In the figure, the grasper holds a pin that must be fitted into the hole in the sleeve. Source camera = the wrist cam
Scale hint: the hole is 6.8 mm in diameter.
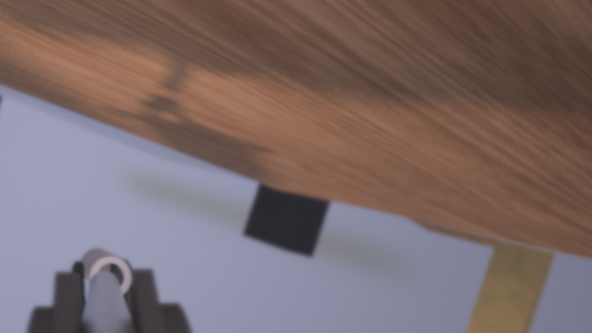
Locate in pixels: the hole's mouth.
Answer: [110, 276]

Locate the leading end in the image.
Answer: [104, 286]

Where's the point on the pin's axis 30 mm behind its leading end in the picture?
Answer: [106, 314]

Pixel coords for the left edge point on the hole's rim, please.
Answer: [97, 276]

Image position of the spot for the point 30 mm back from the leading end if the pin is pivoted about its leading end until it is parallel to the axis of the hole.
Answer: [135, 318]

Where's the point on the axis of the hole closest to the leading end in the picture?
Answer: [121, 285]

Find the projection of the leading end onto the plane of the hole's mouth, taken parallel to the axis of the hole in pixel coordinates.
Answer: [95, 277]

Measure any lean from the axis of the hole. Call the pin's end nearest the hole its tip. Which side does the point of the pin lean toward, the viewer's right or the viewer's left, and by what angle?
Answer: The viewer's right, 8°

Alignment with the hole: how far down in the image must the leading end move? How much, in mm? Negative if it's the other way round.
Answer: 0
